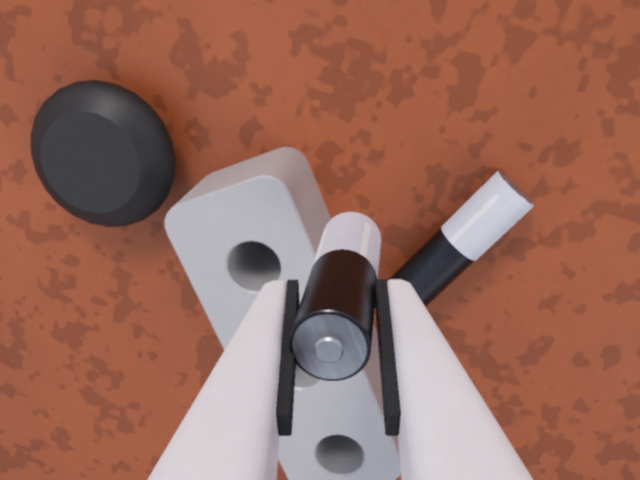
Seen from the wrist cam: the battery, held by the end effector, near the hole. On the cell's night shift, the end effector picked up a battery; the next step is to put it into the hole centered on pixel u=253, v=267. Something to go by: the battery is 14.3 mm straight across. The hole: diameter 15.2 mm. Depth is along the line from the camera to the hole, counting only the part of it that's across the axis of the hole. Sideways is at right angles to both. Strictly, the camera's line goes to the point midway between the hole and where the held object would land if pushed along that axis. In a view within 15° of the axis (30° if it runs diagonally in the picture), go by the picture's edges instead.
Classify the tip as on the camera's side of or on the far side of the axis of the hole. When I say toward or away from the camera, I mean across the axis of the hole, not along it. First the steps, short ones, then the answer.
Tip at (351, 238), hole at (253, 267)
Gap along the axis ≈ 11.2 mm
Pushed straight in, it lands at (355, 223)
Its miss has a component of 80.3 px towards the camera
Scale that way ≈ 3.39 px/mm
Offset = 80.3 / 3.39 = 23.7 mm
So: camera's side
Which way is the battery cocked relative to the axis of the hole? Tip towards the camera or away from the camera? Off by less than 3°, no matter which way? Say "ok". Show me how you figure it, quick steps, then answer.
Tip at (351, 238)
50 mm back along its center line: (329, 347)
If it were straight, that would be at (326, 345)
The difference has a component of 0.3 px away from the camera
At about 5.0 px/mm, that's 0.3 / 5.0 = 0.1 mm
Its rear end leans asin(0.1 / 50) = 0° that way
So: ok
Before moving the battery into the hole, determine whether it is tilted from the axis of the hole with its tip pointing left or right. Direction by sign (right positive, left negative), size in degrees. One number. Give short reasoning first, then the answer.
Tip at (351, 238)
50 mm back along its center line: (329, 347)
If it were straight, that would be at (326, 345)
The difference has a component of 3.6 px right
At about 5.8 px/mm, that's 3.6 / 5.8 = 0.6 mm
Its rear end leans asin(0.6 / 50) = 1° that way, so its tip points left
So: -1
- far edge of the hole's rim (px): (244, 289)
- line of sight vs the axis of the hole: 28°
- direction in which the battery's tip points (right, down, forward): [0.12, -0.38, 0.92]
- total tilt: 1°
